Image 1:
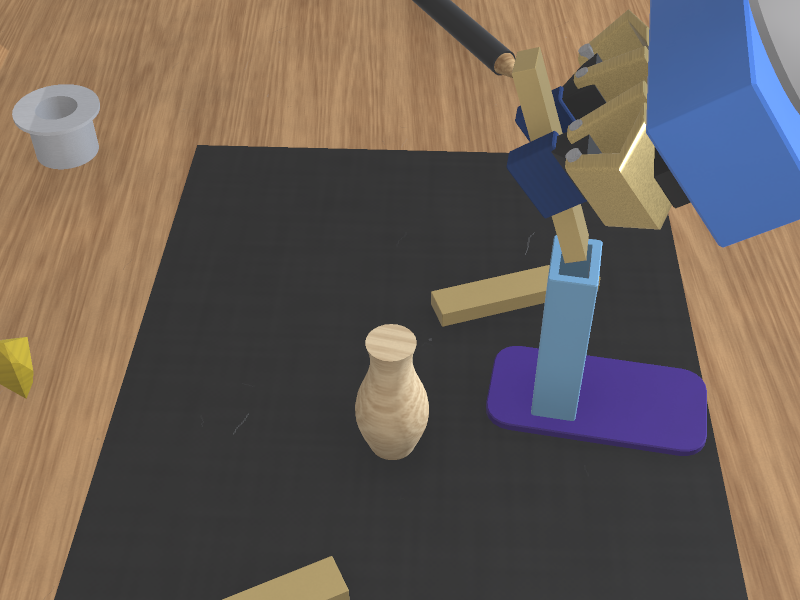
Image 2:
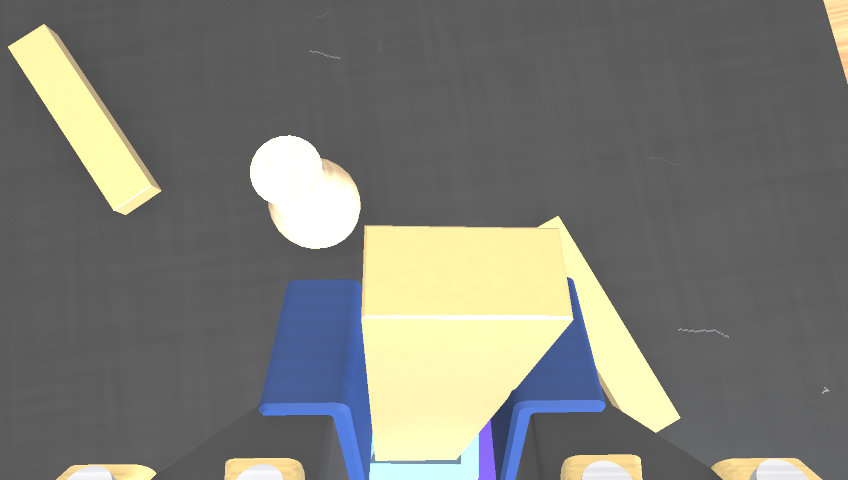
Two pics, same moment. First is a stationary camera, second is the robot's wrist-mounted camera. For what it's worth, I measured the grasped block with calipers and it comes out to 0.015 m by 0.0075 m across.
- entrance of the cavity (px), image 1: (575, 259)
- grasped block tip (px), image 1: (577, 249)
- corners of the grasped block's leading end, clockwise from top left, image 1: (568, 238), (588, 235), (586, 260), (564, 263)
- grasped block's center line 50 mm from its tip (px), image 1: (544, 127)
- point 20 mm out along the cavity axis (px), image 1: (582, 215)
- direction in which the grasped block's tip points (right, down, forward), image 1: [0.31, 0.77, 0.56]
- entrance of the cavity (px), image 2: (414, 435)
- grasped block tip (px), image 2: (415, 439)
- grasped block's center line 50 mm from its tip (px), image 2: (437, 364)
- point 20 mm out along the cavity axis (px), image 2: (411, 457)
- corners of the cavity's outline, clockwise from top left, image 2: (369, 407), (460, 407), (461, 464), (368, 463)
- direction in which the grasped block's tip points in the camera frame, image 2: [-0.06, 0.48, 0.88]
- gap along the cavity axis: 4.5 mm
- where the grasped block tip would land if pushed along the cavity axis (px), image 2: (416, 435)
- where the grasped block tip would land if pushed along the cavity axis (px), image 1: (575, 258)
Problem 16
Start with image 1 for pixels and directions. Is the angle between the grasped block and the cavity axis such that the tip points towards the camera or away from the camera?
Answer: towards
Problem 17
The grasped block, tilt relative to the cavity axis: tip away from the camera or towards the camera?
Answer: towards
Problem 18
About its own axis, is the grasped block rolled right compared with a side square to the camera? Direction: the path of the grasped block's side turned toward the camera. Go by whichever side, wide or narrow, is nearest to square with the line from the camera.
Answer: no
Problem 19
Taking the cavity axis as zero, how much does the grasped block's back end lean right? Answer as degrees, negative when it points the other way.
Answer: -19
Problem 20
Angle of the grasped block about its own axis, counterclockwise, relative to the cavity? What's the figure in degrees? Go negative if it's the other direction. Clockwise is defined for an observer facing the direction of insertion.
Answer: 1
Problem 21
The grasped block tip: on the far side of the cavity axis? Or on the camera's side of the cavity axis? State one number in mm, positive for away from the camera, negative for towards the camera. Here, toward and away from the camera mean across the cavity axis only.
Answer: 0.3
